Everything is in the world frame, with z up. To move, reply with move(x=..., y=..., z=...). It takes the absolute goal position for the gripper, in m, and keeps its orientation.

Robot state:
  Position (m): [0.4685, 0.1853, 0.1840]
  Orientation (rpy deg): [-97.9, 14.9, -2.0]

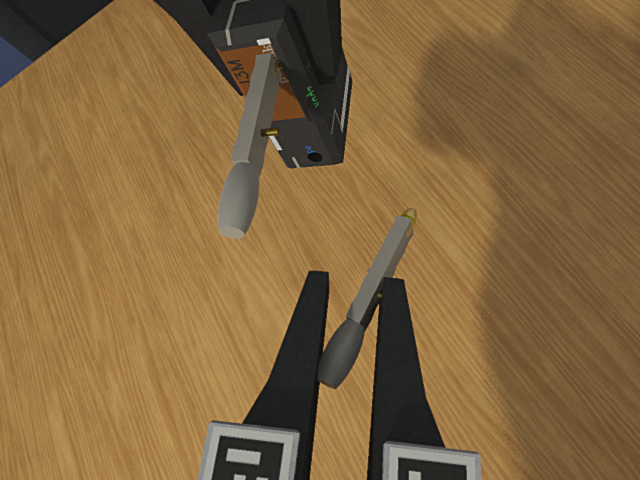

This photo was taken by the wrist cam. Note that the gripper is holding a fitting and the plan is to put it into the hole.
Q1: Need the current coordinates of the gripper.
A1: [0.4685, 0.1853, 0.1840]
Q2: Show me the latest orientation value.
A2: [-97.9, 14.9, -2.0]
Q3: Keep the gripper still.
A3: move(x=0.4685, y=0.1853, z=0.1840)
